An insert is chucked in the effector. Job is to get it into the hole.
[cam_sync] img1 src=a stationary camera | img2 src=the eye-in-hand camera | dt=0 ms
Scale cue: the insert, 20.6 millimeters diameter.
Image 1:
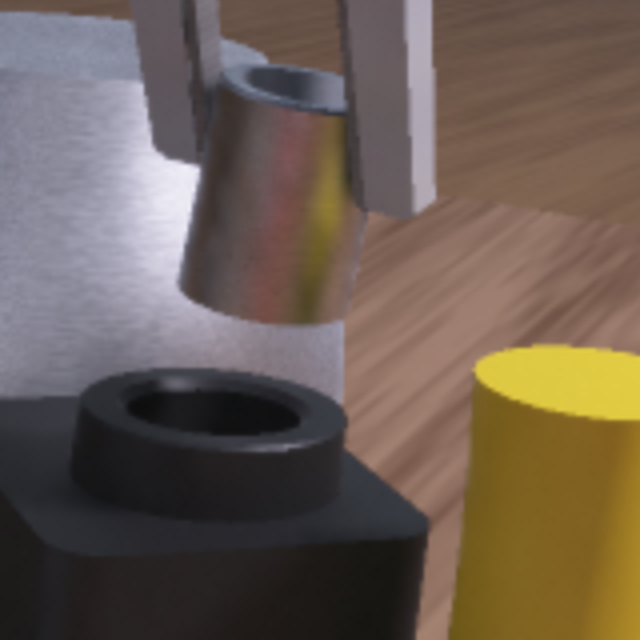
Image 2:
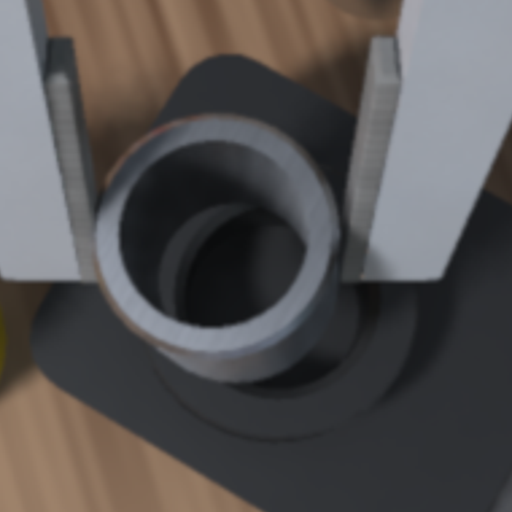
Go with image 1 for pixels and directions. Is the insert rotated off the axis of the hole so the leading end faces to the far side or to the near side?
far side
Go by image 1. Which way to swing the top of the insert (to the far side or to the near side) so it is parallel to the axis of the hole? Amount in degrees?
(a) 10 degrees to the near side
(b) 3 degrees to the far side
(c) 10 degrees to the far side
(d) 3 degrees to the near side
b
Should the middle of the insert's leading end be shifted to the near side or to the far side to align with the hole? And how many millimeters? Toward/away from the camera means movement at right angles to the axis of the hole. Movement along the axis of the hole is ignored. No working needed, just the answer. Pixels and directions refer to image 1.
far side, 3 mm
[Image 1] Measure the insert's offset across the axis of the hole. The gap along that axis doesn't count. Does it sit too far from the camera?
No.
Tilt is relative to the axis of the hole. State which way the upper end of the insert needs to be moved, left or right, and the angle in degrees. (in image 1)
Left, 4 degrees
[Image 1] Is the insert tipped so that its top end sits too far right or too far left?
right
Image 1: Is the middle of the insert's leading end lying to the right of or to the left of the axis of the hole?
right
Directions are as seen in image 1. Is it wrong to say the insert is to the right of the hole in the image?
No
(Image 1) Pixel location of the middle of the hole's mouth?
(214, 405)
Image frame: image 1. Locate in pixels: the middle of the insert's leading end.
(263, 295)
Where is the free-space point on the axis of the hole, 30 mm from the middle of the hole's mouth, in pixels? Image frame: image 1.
(245, 157)
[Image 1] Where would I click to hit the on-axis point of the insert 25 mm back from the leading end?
(304, 91)
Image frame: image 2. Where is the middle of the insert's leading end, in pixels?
(236, 279)
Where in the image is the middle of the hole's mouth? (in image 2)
(277, 295)
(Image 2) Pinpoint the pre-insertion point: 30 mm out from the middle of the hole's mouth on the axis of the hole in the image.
(293, 249)
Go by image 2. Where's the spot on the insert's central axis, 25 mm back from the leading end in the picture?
(213, 234)
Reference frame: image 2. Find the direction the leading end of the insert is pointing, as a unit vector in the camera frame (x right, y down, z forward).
[0.09, 0.20, 0.98]
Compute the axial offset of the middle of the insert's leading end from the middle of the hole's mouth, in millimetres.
14 mm
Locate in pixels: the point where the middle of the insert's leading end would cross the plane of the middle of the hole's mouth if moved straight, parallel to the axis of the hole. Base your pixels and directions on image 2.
(234, 298)
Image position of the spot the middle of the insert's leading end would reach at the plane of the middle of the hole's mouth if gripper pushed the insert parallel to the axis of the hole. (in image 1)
(248, 414)
